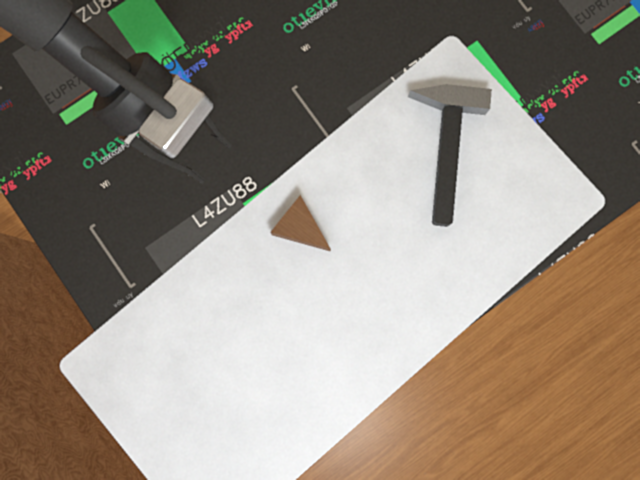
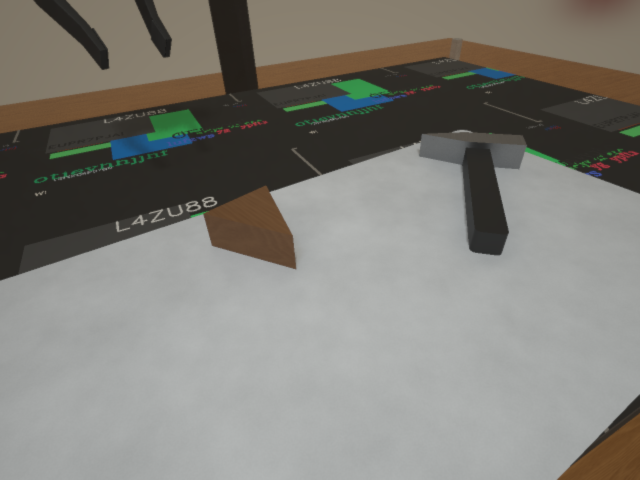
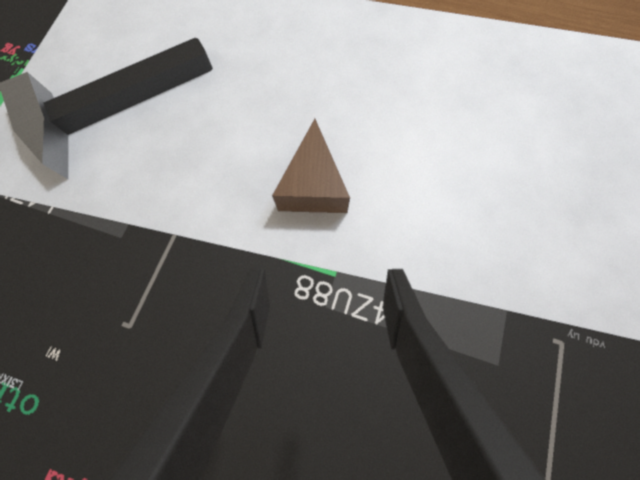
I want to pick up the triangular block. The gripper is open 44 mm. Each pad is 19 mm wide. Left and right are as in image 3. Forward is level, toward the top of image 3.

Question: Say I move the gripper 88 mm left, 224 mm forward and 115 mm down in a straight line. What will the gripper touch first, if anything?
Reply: Nothing
